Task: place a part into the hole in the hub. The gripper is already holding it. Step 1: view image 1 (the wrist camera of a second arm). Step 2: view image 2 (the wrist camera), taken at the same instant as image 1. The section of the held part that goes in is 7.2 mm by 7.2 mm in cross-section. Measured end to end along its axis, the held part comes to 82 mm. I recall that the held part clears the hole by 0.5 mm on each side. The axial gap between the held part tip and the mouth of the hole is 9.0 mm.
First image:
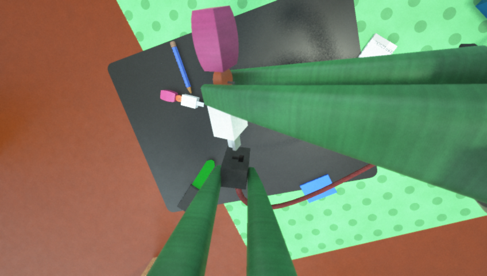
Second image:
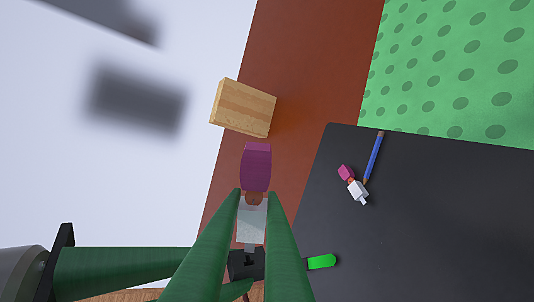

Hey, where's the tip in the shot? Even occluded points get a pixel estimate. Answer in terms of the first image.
(233, 147)

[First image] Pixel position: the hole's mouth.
(237, 158)

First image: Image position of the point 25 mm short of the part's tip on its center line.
(228, 115)

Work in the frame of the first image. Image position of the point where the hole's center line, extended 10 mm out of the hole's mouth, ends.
(238, 146)

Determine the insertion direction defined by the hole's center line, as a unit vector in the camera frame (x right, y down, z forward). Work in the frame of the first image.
[-0.05, 0.85, 0.52]

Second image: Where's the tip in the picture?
(249, 248)

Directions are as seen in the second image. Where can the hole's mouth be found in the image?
(248, 260)

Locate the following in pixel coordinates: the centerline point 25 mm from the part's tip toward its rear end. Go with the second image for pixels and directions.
(251, 222)

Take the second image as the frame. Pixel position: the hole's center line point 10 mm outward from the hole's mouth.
(250, 251)

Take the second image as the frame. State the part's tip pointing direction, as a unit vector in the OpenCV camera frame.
[-0.09, 0.91, 0.40]

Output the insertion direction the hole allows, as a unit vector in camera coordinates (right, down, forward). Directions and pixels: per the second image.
[-0.21, 0.84, 0.50]

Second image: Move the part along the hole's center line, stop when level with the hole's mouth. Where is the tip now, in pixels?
(247, 256)

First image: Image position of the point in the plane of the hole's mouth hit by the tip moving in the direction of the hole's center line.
(233, 157)

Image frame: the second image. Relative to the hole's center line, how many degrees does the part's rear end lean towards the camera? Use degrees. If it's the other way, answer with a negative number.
-5

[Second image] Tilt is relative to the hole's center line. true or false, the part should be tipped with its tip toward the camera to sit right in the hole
false

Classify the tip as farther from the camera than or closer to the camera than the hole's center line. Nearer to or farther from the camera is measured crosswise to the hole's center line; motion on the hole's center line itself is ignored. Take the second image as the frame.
farther

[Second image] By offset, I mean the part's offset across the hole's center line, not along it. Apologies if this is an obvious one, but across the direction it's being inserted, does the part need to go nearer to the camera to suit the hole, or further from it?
nearer

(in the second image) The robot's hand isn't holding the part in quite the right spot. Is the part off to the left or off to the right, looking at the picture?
It's off to the left.

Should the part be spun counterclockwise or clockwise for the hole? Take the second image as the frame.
Counterclockwise

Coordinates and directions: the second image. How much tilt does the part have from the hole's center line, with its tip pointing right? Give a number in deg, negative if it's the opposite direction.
8

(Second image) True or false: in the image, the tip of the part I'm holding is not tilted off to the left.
True

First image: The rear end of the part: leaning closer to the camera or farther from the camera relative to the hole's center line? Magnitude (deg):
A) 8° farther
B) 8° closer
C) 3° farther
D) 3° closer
D

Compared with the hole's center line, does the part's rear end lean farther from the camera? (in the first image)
no
